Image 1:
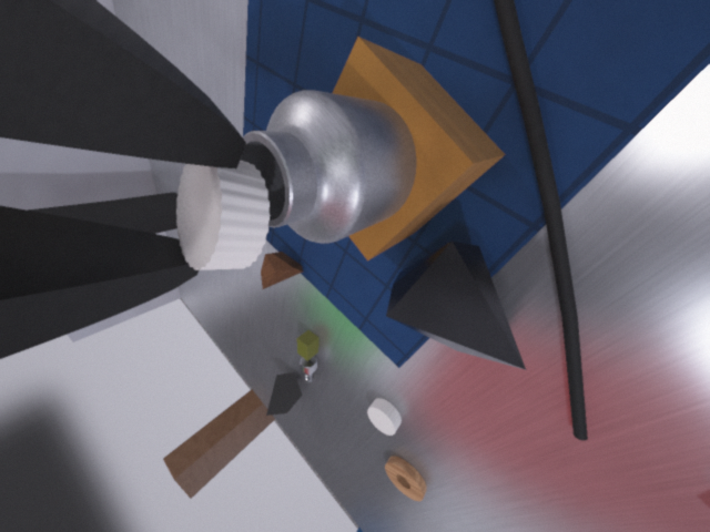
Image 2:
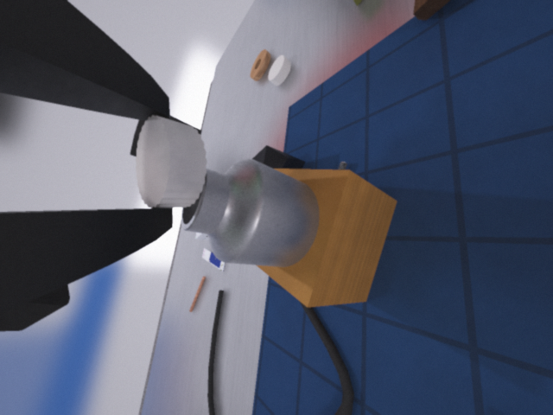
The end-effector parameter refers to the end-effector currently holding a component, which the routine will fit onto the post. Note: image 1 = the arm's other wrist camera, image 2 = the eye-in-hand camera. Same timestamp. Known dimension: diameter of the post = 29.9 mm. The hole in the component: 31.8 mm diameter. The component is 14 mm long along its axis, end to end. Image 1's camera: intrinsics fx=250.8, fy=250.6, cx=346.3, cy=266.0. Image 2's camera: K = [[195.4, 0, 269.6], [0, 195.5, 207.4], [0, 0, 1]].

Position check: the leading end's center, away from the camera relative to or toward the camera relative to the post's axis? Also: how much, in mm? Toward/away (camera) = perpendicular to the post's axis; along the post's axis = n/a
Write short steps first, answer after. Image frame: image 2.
Image 2: leading end at [184, 167], post at [191, 197]
Image 1: leading end at [240, 216], post at [260, 183]
Let g be the gap along the axis, d the offset away from image 2's camera, and s the offset downward in image 2
s ≈ -12.1 mm
In image 2 it looks 6.3 mm out along the axis: 0.97 g + 0.25 d + 0.02 s = 6.3
In image 1 it looks 9.6 mm across the axis (down is positive): 0.76 d - 0.64 s = 9.6
Solving: g = 6.1 mm, d = 2.4 mm
Answer: Away, 2.4 mm

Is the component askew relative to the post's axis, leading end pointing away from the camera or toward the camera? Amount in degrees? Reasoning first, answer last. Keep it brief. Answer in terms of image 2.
If it were straight, the component would be seen about 80° from end-on
It's seen about 64° from end-on
Its back end leans 80 - 64 = 16° toward the camera, so its leading end points away from the camera
Answer: Away, 16 degrees

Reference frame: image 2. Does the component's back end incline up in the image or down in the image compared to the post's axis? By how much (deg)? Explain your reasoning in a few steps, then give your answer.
Leading end at [184, 167]
10 mm back along its center line: [160, 164]
If it were straight, that would be at [159, 158]
The difference has a component of 5.2 px down in the image
At about 2.43 px/mm, that's 5.2 / 2.43 = 2.1 mm
Its back end leans asin(2.1 / 10) = 12° that way, so its leading end points up in the image
Answer: Down, 12 degrees

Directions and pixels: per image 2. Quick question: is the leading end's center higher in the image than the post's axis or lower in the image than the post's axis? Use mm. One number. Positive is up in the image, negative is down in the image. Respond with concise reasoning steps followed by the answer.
Leading end at [184, 167], post at [191, 197]
Gap along the axis ≈ 6.1 mm
Pushed straight on, it lands at [198, 172]
Its miss has a component of 26.3 px up in the image
Scale that way ≈ 2.18 px/mm
Offset = 26.3 / 2.18 = 12.1 mm
Answer: +12.1
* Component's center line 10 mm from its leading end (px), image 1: [209, 212]
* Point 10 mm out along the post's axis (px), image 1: [231, 187]
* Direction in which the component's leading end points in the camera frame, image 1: [0.64, -0.03, 0.76]
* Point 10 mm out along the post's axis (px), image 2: [168, 191]
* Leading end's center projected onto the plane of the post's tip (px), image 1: [256, 212]
